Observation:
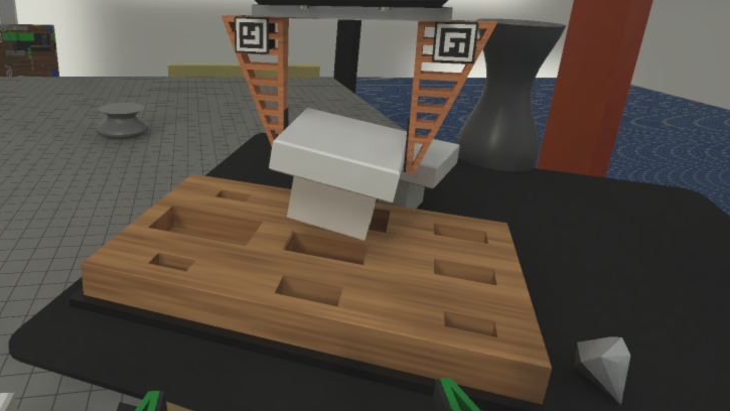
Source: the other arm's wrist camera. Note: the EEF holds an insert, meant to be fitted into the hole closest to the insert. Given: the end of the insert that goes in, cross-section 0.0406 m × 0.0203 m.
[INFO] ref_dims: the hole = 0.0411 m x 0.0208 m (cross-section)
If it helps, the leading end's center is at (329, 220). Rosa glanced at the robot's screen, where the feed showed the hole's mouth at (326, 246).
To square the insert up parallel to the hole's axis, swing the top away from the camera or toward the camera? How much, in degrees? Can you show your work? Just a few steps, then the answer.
If it were straight, the insert would be seen about 63° from end-on
It's seen about 60° from end-on
Its top leans 63 - 60 = 3° toward the camera, so its leading end points away from the camera
=> 3 degrees away
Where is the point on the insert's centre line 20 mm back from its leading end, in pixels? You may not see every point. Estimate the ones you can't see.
(336, 187)
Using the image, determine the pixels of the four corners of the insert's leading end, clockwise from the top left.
(299, 203), (367, 223), (362, 240), (289, 218)
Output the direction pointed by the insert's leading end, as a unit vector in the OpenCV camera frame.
[-0.14, 0.92, 0.37]
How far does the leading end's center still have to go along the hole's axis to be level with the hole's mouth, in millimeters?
15.0 mm
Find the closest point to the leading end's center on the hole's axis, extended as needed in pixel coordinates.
(328, 220)
